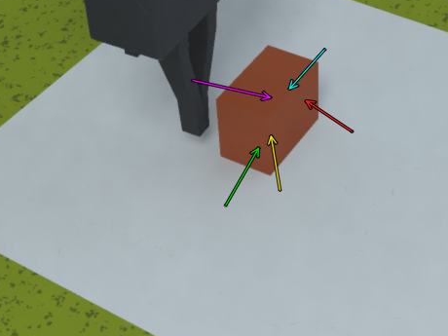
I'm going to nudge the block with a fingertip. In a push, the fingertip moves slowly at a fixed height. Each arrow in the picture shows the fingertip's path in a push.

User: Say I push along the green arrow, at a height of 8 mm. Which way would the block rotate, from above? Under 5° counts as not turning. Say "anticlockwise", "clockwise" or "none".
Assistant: none
